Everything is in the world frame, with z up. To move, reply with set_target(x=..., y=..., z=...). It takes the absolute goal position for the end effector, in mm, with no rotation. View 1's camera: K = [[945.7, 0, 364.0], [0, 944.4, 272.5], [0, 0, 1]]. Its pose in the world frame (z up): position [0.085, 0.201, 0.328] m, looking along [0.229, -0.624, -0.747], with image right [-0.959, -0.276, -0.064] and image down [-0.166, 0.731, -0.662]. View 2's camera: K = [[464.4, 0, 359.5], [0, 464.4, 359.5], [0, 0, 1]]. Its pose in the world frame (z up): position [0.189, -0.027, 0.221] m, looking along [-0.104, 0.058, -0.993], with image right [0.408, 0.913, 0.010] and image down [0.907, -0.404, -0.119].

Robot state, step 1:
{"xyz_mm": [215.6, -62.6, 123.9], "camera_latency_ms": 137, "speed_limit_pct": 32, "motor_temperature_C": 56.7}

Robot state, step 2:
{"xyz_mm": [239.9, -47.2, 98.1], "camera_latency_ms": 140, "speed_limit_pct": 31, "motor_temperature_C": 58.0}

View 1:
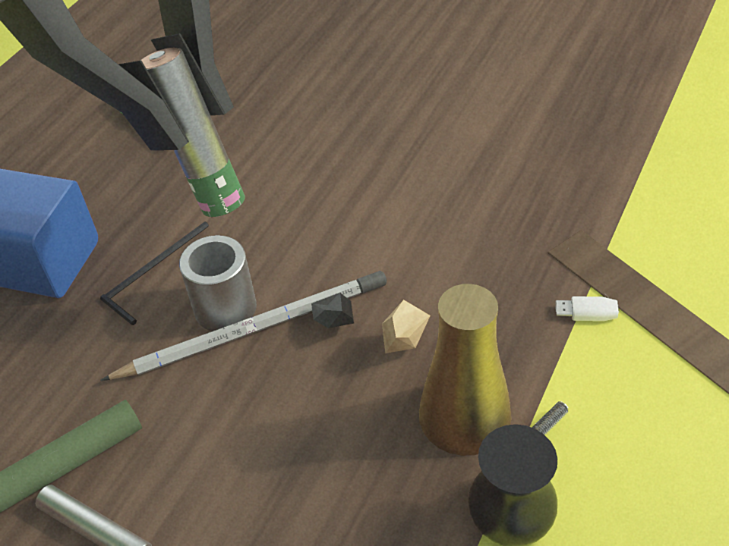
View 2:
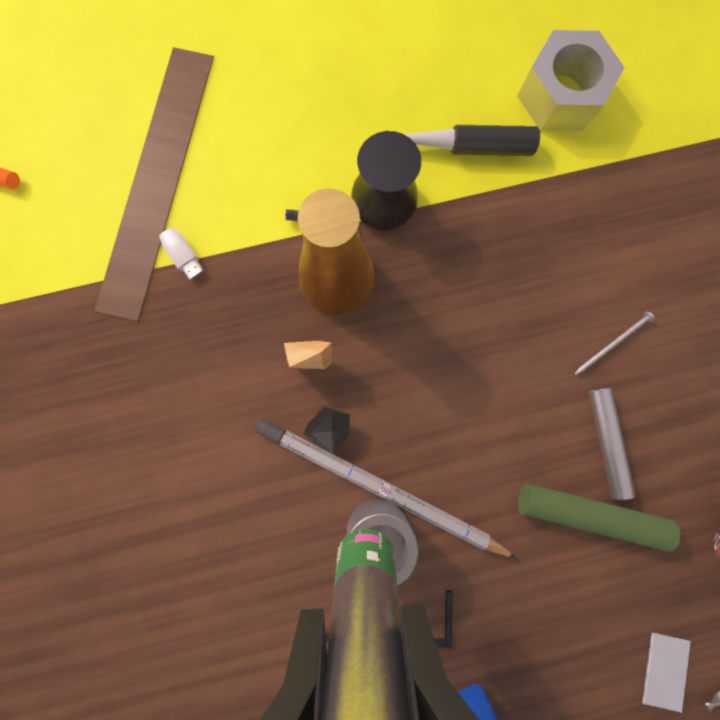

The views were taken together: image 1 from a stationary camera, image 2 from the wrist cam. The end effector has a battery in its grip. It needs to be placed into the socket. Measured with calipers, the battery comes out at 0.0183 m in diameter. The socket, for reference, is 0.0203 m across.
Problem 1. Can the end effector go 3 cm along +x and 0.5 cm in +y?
set_target(x=269.9, y=-42.2, z=98.1)
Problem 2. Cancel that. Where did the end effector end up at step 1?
[215.6, -62.6, 123.9]
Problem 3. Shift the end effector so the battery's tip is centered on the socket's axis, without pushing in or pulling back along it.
set_target(x=250.3, y=-44.2, z=98.1)
